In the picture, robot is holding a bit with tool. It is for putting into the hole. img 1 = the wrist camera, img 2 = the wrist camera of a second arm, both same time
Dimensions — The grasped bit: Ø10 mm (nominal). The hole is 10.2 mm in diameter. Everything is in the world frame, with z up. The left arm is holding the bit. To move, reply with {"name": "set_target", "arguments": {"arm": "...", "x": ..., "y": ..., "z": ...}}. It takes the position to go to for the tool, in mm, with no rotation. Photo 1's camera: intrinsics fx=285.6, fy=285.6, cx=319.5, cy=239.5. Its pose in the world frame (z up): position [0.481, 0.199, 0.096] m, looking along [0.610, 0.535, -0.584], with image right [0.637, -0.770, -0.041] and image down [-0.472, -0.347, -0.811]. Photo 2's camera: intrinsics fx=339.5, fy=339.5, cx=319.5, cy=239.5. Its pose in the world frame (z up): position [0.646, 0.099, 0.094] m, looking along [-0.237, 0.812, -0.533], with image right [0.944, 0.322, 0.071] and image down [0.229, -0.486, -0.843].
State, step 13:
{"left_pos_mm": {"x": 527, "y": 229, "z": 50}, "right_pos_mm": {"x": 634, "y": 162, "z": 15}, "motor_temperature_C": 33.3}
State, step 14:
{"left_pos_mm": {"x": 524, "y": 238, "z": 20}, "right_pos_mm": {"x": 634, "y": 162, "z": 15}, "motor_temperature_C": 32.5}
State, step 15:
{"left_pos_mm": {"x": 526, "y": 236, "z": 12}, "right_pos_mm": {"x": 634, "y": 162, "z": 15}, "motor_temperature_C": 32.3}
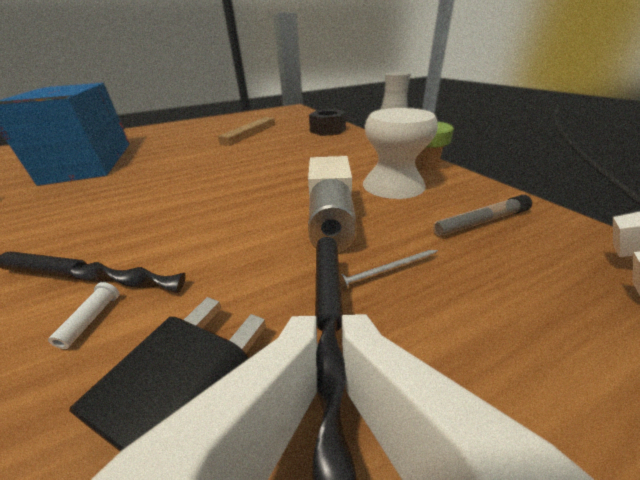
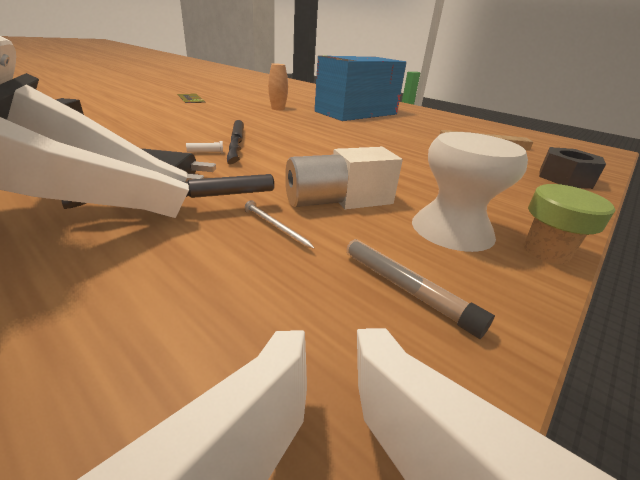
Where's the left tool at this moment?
{"x": 526, "y": 236, "z": 12}
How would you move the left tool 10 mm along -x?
{"name": "set_target", "arguments": {"arm": "left", "x": 516, "y": 236, "z": 12}}
